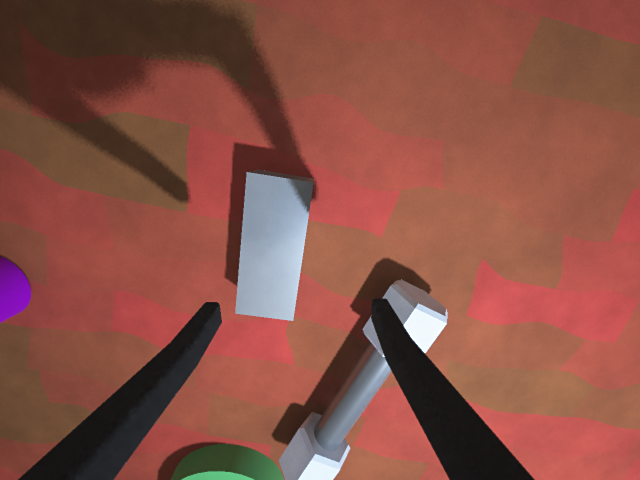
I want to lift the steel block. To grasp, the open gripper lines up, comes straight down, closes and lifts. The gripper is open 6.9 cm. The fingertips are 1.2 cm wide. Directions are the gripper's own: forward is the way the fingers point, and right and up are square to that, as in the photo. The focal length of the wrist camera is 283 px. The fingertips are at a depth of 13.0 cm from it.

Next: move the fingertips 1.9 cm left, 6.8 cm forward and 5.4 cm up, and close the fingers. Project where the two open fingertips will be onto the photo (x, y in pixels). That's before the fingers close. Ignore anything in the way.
[215, 181] and [324, 180]

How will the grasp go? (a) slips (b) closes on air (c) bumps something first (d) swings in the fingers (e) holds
d

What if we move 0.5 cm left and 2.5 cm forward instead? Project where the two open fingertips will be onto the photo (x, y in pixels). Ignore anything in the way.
[226, 288] and [353, 286]

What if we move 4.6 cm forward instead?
[244, 273] and [357, 271]

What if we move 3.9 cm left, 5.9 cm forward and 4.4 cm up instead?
[179, 199] and [292, 197]

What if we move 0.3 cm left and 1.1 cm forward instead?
[222, 302] and [362, 299]

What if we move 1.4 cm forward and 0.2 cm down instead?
[229, 302] and [365, 299]

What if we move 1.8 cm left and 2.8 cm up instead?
[171, 256] and [332, 253]

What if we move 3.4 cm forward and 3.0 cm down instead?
[244, 327] and [359, 325]

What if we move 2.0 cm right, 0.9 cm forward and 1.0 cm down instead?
[268, 320] and [406, 317]
